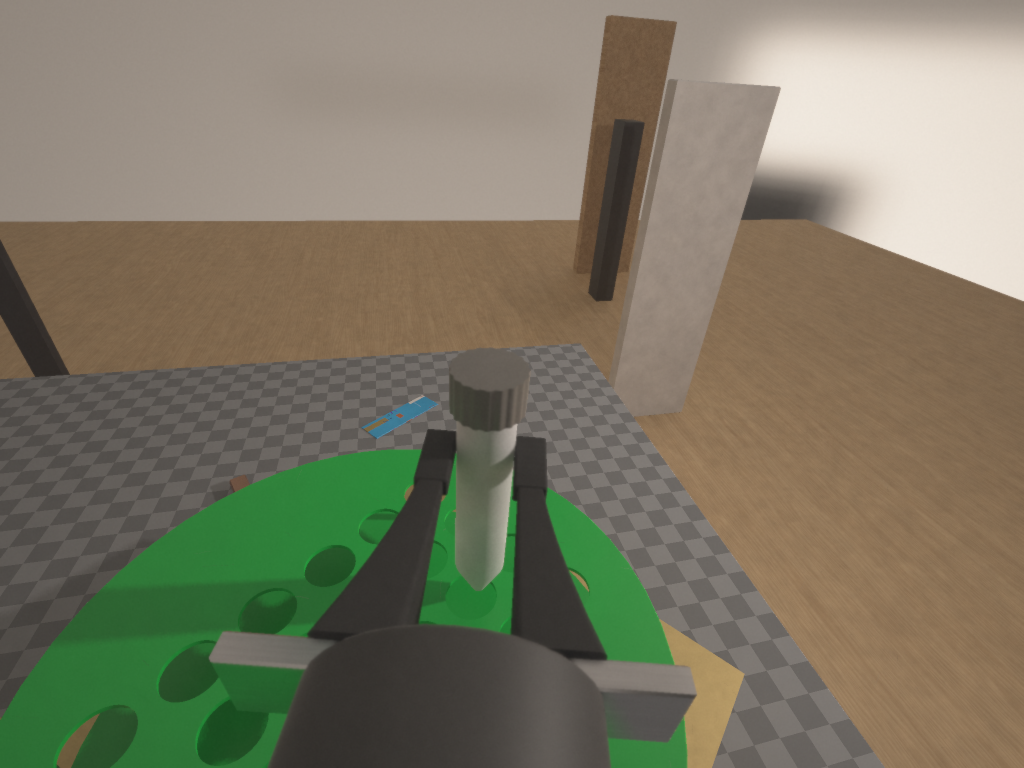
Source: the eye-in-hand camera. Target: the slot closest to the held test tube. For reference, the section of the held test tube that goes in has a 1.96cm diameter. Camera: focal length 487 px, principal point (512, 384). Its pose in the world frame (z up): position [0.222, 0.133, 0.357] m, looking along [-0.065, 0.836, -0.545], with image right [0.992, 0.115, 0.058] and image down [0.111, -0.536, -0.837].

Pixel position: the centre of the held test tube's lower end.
(478, 585)

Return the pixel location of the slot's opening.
(471, 595)

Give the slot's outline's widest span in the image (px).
51

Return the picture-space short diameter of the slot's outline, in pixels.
46

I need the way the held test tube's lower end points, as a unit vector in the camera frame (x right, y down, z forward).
[-0.07, 0.83, 0.56]

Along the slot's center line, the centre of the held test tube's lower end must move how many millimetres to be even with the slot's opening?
2 mm

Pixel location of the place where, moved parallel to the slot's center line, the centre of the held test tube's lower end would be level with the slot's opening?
(478, 589)

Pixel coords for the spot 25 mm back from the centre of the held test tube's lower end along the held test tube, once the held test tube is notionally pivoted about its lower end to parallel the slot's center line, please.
(479, 547)

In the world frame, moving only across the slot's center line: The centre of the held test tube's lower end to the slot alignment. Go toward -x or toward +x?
-x

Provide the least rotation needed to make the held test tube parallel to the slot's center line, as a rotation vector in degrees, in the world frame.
[-1, -1, 0]

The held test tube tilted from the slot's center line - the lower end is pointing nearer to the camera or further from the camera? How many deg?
1° further

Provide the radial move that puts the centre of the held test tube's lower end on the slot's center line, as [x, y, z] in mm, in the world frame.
[-2.4, -3.3, 0.0]

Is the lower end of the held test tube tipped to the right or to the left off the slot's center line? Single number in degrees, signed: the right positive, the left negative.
-1

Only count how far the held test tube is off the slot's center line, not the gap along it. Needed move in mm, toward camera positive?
3 mm
